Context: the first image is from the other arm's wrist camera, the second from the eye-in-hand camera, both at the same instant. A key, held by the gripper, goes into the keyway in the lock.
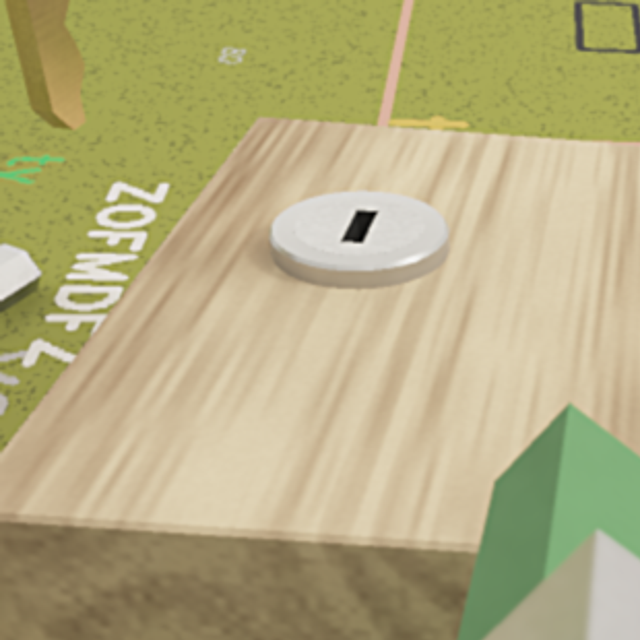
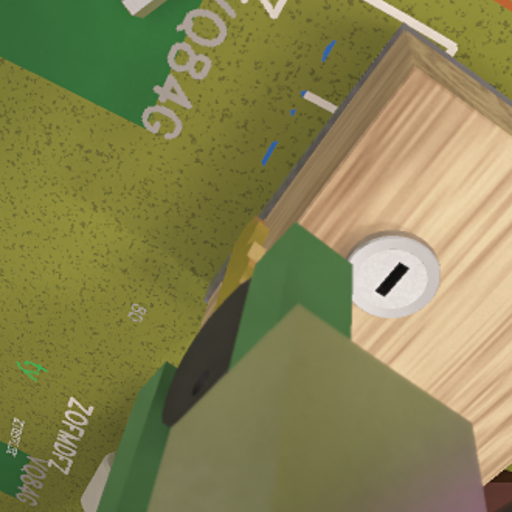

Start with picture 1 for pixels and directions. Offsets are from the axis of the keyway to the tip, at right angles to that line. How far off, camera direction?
11.1 mm too far from the camera.
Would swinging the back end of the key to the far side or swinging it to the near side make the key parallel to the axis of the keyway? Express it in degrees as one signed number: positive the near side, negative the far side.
0
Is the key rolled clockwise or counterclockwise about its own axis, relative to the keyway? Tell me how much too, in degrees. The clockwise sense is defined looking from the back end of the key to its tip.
6° clockwise
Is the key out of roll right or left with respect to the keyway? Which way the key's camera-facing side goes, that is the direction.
Left
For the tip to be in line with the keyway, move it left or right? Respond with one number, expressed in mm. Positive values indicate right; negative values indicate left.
+28.9
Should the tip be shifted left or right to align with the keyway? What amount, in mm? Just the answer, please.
28.9 mm right
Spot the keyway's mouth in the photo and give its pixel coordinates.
(359, 226)
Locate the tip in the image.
(69, 124)
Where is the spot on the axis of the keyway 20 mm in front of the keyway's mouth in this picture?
(344, 49)
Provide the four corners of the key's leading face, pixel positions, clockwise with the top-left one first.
(52, 127), (64, 119), (85, 121), (74, 130)
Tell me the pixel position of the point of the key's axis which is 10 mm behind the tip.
(47, 31)
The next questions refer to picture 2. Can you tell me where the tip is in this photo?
(256, 223)
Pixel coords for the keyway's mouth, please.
(392, 279)
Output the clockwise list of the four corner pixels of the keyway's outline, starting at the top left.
(399, 261), (410, 268), (384, 297), (374, 291)
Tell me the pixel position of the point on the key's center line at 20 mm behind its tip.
(239, 284)
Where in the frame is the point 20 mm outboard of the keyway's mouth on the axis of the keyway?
(395, 340)
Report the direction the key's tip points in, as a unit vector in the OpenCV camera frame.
[0.00, -0.51, 0.86]
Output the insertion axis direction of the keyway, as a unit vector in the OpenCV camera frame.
[0.00, -0.51, 0.86]
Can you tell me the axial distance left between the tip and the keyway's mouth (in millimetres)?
9.5
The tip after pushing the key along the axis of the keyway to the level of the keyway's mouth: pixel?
(263, 200)
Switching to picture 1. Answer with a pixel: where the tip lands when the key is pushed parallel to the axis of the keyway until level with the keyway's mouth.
(87, 205)
